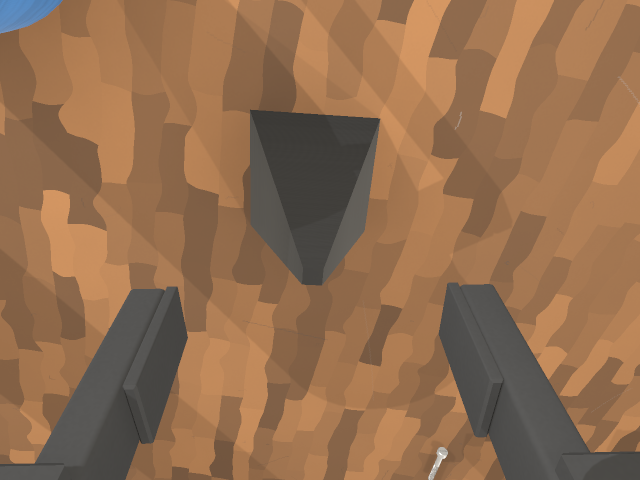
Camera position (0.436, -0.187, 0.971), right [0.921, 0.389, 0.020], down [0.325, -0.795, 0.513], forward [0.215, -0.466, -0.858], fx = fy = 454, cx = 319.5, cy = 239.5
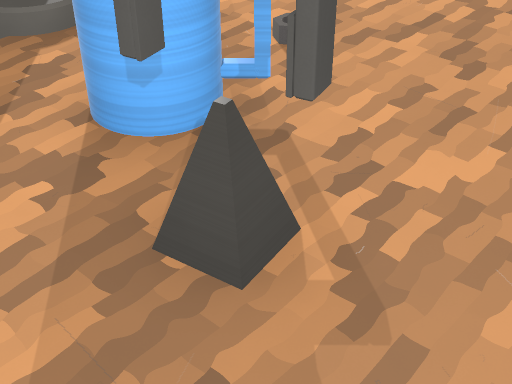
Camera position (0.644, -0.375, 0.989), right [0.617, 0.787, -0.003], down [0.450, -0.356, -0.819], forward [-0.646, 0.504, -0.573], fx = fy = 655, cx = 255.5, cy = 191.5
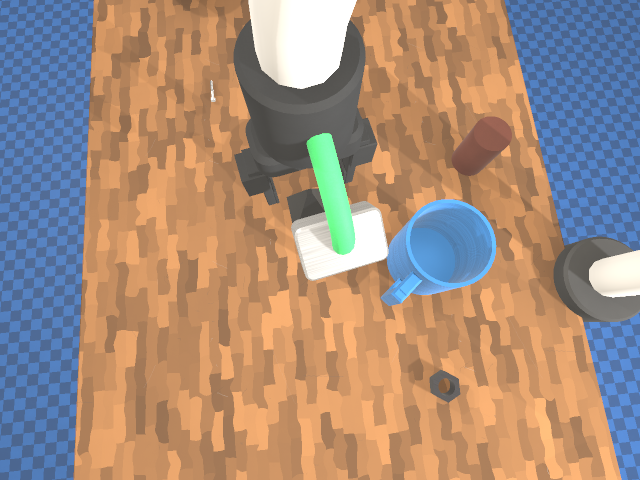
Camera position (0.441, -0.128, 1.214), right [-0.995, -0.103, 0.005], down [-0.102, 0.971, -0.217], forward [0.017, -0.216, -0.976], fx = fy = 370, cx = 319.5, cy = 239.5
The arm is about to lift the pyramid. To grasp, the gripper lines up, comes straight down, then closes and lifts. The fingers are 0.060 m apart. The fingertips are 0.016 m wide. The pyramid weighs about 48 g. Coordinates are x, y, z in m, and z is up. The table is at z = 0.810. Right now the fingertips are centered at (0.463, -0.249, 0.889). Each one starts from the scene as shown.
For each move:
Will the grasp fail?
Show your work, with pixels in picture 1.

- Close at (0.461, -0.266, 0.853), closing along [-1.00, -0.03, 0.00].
Open fingertips: (190, 245) and (371, 299)
Their height above the table: 0.043 m
Way in: clear.
The fingers overlap it by 0.006 m from their tips.
They meet a corner or a slope.
That's too steep for friction to hold.
Answer: Yes.

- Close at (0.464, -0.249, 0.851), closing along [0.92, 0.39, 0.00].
Open fingertips: (215, 231) and (412, 228)
Their height above the table: 0.041 m
Way in: clear.
The fingers overlap it by 0.026 m from their tips.
Width at the pads: 0.021 m
Once gripped, the pads press on it about 15° from head-on.
Weight: about 48 g
Center of mass: (311, 196), 0.001 m horizontally from the middle of where it's gripped
The pads can hold that.
Answer: No.
